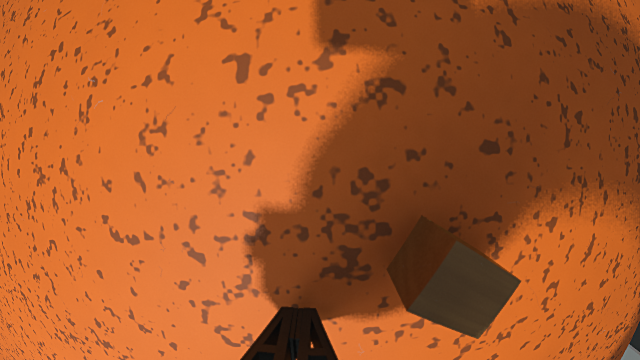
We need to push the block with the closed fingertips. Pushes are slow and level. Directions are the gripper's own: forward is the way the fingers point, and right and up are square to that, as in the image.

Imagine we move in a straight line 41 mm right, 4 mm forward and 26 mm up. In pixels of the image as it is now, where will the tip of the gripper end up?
(401, 264)

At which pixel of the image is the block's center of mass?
(451, 276)

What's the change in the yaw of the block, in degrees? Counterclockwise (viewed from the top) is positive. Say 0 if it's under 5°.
-34

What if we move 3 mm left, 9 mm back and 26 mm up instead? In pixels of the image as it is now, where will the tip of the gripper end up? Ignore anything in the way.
(284, 283)

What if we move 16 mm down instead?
(300, 341)

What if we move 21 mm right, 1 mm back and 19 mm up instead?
(352, 288)

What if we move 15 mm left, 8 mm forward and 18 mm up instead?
(264, 274)
